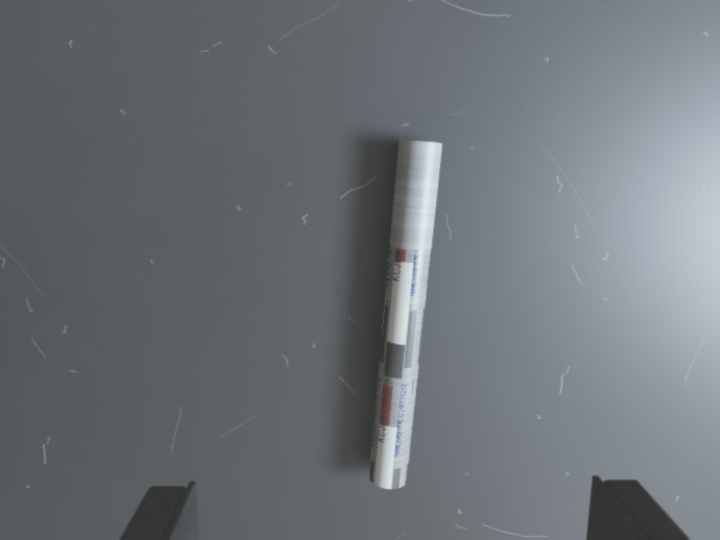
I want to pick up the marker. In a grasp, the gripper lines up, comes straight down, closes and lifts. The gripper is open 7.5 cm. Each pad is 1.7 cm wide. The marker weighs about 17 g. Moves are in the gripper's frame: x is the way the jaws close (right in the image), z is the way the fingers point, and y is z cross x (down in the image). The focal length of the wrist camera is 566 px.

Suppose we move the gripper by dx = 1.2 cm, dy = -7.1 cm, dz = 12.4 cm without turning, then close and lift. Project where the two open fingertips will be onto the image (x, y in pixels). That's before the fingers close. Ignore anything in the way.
(300, 145) and (496, 146)

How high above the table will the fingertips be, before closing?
0.5 cm

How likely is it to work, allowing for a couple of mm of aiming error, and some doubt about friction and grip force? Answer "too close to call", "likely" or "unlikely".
likely
